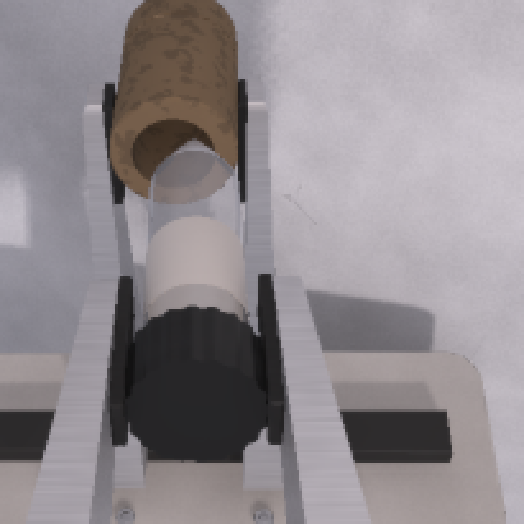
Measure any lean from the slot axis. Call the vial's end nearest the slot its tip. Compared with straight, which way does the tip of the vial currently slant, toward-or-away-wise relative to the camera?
Away from the camera
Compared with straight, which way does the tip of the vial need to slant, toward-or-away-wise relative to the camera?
Toward the camera
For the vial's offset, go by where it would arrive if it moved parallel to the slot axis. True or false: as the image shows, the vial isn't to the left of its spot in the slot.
True
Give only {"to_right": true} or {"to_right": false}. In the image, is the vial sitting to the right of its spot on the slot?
{"to_right": true}
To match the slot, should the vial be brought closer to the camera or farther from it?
Farther
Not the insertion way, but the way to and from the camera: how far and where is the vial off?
6.0 mm too close to the camera
